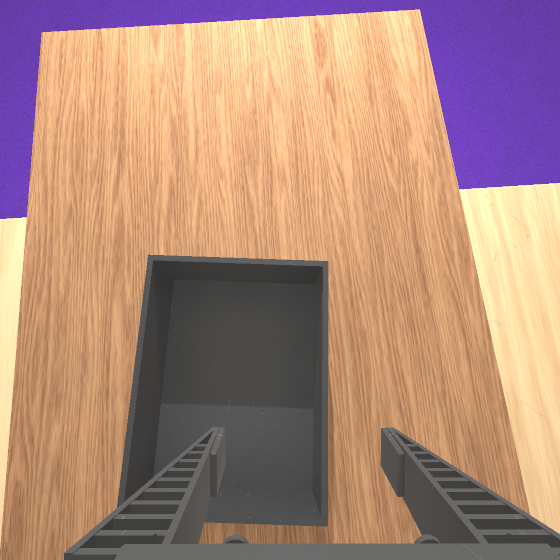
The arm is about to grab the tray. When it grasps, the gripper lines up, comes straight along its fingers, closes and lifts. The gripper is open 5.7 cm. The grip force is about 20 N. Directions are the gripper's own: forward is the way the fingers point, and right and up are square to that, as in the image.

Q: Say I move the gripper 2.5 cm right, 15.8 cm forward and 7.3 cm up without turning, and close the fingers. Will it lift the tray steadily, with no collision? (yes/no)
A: no

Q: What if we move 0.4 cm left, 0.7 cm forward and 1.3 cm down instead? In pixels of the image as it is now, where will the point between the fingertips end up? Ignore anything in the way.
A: (291, 471)

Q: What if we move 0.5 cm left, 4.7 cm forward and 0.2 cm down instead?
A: (286, 406)

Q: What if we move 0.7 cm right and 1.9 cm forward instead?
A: (317, 425)

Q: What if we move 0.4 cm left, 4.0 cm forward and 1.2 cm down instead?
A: (289, 432)

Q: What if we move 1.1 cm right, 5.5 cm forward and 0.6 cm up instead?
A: (316, 384)

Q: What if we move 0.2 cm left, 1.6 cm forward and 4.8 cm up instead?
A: (296, 312)

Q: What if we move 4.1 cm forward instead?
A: (297, 406)

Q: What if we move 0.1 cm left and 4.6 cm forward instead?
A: (295, 403)
